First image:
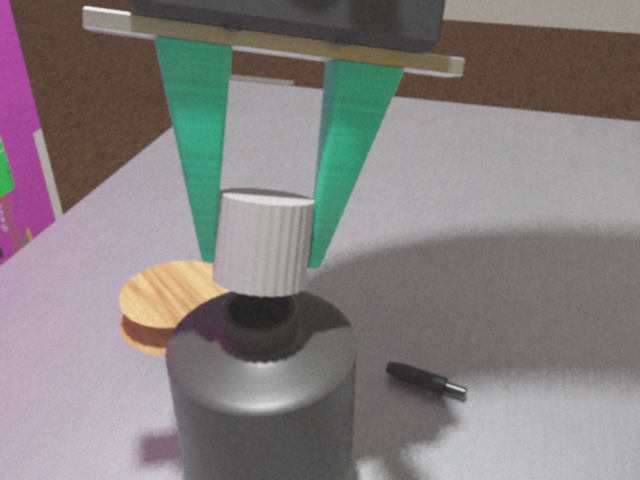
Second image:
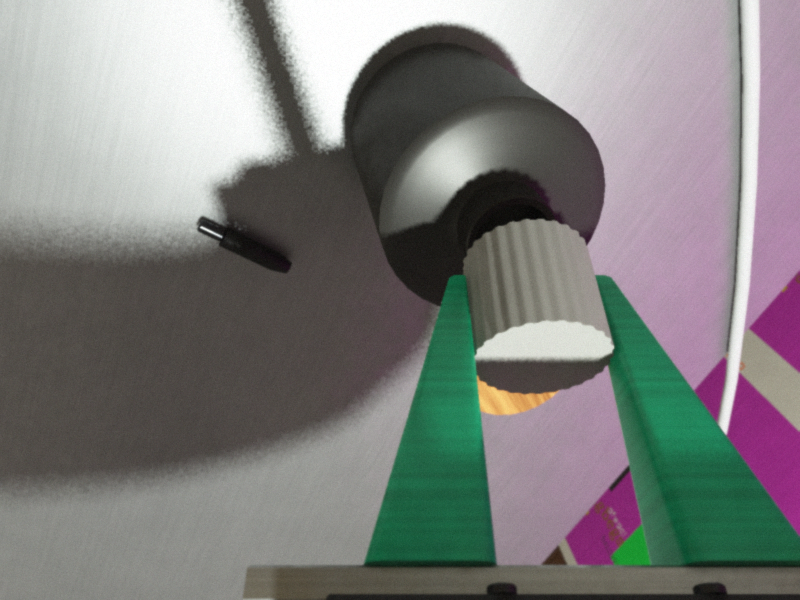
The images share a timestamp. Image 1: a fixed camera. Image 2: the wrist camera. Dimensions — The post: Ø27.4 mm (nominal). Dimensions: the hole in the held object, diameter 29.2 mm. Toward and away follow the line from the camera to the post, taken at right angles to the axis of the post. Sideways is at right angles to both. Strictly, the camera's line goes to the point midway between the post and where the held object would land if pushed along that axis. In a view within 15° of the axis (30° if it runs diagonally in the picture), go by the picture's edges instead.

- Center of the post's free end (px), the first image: (259, 307)
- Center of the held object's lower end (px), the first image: (259, 281)
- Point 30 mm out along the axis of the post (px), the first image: (254, 237)
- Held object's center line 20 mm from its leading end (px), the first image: (264, 226)
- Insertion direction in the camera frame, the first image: [0.00, 0.84, 0.54]
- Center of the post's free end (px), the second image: (513, 241)
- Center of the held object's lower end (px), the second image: (524, 262)
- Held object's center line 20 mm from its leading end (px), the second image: (535, 323)
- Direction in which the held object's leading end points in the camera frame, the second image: [0.00, -0.79, 0.61]
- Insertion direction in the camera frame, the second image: [-0.17, -0.54, 0.82]
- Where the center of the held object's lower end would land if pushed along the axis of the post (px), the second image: (511, 243)
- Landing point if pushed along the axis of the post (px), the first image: (260, 305)
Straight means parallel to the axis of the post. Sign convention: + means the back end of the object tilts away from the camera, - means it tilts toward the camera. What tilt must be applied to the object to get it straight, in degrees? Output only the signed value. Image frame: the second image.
-10.0
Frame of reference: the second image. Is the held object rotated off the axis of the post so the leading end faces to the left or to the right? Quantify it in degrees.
19.0° right
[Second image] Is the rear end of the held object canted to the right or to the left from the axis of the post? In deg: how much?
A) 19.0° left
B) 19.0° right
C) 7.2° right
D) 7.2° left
A
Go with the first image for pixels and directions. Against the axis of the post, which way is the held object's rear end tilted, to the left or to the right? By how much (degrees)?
8.8° right
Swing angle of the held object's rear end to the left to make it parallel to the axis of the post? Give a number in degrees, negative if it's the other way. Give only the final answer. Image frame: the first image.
8.8
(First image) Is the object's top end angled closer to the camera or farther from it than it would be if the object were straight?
It's angled farther from the camera.
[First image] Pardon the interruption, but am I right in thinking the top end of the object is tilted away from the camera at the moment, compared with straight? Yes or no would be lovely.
Yes
